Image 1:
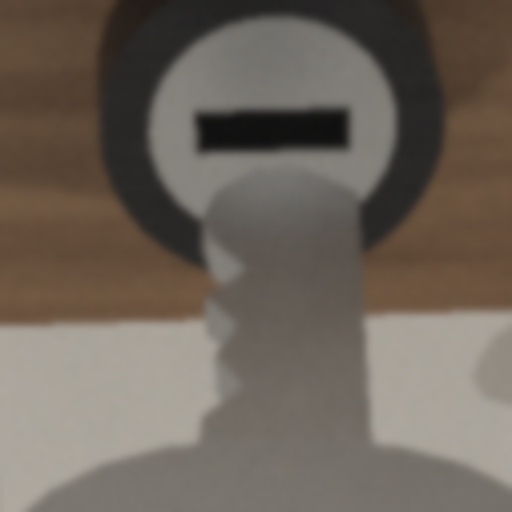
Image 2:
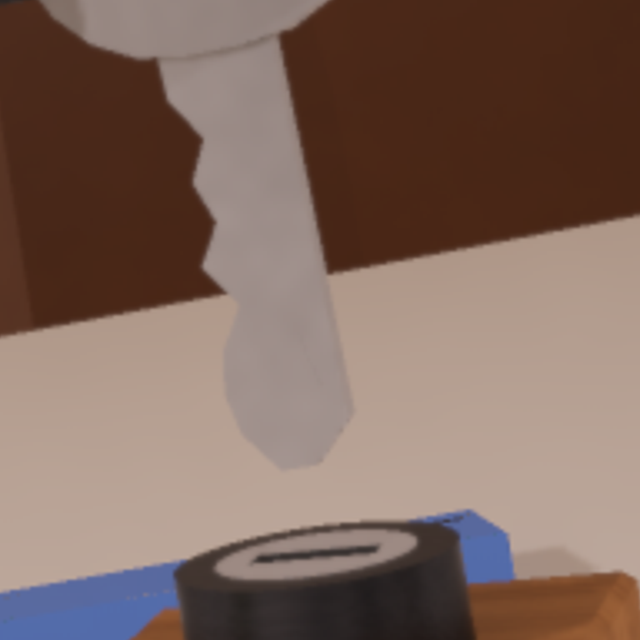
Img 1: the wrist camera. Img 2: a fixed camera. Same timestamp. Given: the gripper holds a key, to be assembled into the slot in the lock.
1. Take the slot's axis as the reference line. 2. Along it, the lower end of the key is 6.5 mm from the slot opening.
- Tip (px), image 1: [280, 185]
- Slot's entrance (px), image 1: [272, 130]
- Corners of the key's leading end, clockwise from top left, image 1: [257, 167], [303, 167], [302, 202], [257, 202]
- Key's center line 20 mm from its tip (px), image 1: [282, 360]
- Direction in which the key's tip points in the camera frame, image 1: [0.00, -0.59, 0.80]
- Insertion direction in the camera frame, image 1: [-0.06, -0.63, 0.77]
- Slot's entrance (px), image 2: [316, 554]
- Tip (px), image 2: [302, 465]
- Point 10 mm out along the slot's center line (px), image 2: [294, 417]
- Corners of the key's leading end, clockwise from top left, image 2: [281, 471], [288, 465], [323, 460], [315, 465]
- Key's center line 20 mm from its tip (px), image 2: [246, 192]
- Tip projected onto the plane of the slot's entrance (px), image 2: [316, 554]
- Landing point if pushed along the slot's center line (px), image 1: [273, 130]
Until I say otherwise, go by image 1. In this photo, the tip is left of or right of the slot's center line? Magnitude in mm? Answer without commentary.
0.0 mm
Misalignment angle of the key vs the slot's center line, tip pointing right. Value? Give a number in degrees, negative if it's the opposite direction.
3
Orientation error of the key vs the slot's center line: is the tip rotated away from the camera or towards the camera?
Away
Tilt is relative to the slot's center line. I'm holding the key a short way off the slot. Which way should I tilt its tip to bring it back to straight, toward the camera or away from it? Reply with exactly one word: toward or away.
toward
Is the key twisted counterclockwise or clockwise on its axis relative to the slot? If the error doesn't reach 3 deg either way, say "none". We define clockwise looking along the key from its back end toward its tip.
none
